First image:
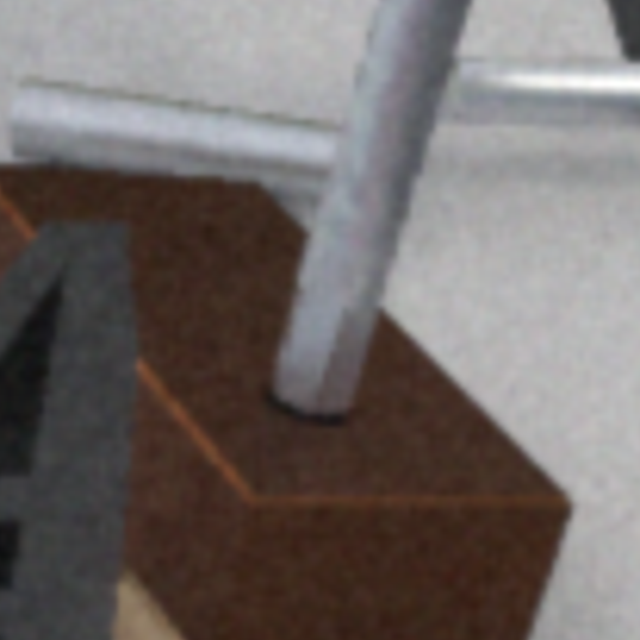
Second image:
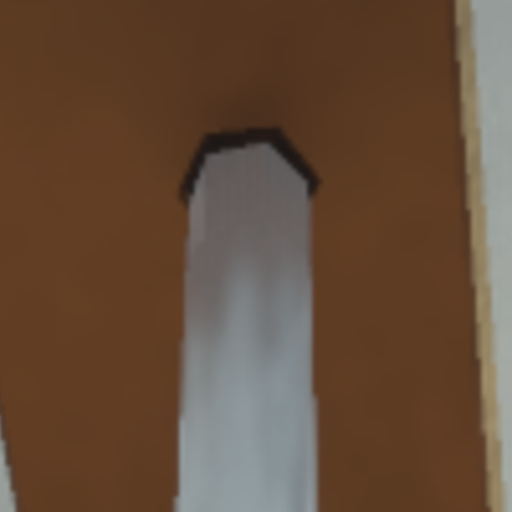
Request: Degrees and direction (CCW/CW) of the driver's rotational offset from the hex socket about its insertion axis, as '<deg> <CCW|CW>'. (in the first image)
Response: 6 CCW
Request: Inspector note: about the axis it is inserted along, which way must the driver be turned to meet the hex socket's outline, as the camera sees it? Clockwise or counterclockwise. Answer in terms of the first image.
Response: clockwise
